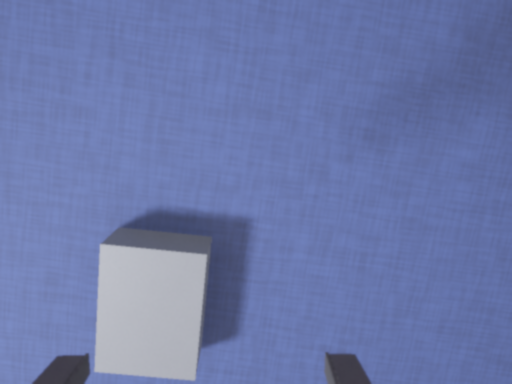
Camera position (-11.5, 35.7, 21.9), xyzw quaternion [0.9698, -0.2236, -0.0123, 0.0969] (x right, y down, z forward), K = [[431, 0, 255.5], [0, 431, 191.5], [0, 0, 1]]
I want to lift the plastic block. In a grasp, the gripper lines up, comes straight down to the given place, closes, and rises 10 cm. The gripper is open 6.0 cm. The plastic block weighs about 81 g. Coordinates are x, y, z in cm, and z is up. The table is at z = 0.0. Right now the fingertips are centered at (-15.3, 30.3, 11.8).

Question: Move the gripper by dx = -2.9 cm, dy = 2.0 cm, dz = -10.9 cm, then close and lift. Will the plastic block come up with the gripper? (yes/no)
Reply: no

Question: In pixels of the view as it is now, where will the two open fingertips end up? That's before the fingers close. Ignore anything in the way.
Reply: (96, 227) and (217, 227)

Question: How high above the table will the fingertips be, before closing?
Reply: 0.9 cm

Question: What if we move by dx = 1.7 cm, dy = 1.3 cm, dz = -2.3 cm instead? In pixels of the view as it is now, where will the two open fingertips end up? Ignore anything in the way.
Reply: (144, 262) and (344, 262)

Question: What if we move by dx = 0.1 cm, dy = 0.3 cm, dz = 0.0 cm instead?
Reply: (87, 353) and (323, 352)

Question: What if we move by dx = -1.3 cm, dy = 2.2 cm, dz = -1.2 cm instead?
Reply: (26, 292) and (244, 292)

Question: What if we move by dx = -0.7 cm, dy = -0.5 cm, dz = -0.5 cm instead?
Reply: (82, 378) and (305, 377)

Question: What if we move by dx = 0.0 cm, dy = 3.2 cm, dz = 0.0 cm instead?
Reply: (23, 253) and (270, 253)

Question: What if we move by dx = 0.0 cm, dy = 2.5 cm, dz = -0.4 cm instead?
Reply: (44, 273) and (281, 272)

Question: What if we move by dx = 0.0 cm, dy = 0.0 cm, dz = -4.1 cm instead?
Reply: (132, 294) and (303, 293)
